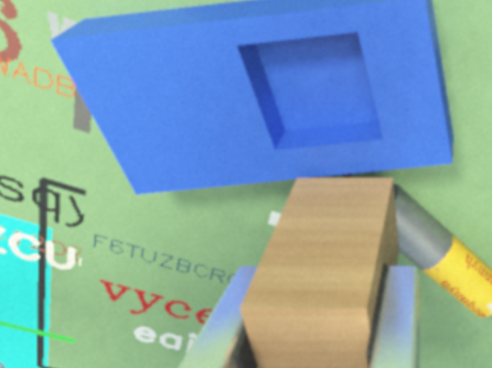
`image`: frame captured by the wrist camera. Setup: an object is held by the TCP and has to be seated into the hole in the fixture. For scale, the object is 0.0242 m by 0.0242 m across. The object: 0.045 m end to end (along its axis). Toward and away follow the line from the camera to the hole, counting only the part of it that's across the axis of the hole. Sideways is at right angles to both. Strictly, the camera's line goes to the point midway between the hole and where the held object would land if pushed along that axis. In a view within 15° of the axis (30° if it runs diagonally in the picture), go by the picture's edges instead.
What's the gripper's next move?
Turn the object 7° counterclockwise, as seen from its rear end. Move the object 1.85 cm left and 2.89 cm to the near side. Then slide it straight in.
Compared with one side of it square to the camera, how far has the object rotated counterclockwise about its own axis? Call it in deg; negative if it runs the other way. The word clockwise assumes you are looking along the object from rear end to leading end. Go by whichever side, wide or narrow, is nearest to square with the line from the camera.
+19
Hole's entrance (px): [313, 94]
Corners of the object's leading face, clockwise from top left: [297, 177], [392, 178], [399, 250], [311, 250]
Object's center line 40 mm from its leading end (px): [318, 331]
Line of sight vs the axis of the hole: 30°
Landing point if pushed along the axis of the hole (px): [352, 209]
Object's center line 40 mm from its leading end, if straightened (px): [318, 331]
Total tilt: 0°
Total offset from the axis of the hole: 3.43 cm
